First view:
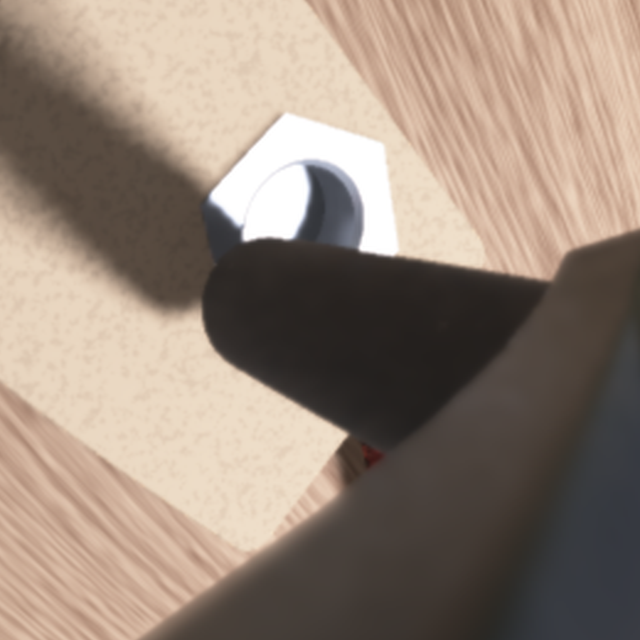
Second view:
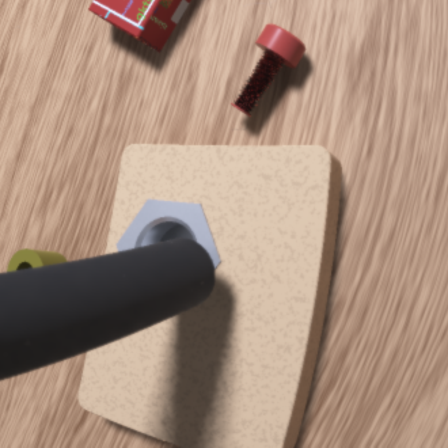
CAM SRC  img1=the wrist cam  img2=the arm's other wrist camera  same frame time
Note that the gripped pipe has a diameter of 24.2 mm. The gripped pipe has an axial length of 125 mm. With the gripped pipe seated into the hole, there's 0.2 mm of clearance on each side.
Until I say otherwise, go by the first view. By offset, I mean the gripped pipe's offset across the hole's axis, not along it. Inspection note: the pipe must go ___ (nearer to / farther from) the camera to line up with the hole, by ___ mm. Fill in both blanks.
Farther from, 9.5 mm
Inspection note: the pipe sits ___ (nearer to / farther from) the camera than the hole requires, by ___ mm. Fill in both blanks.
Nearer to, 9.5 mm
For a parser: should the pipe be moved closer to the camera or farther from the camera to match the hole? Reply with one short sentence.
It should be moved farther from the camera.
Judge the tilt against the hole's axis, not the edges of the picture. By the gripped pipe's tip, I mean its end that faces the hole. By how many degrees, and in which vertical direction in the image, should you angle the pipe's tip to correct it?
5° up
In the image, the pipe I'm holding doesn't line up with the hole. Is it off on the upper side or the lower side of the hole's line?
lower
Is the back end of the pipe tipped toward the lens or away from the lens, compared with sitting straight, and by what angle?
Toward the lens, 10°
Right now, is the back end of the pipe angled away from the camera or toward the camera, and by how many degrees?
Toward the camera, 10 degrees
